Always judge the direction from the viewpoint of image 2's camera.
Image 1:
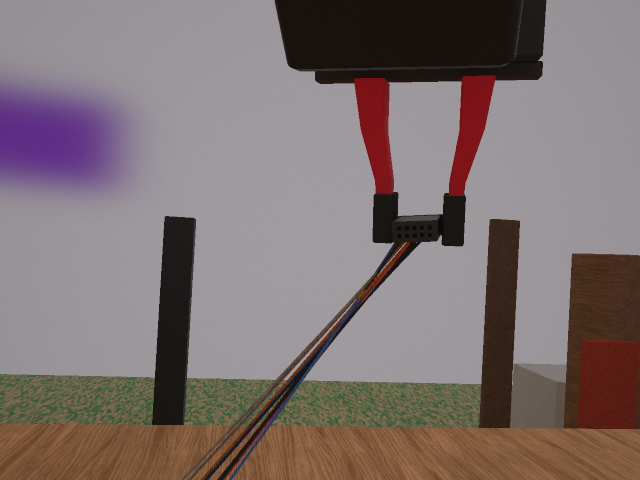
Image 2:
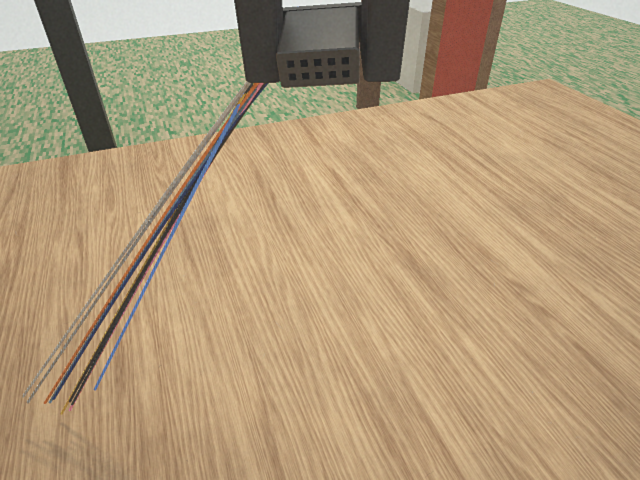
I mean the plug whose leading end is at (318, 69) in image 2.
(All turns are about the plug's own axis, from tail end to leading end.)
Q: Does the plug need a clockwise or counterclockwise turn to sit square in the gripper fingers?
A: Clockwise

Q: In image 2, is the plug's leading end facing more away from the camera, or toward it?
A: Toward
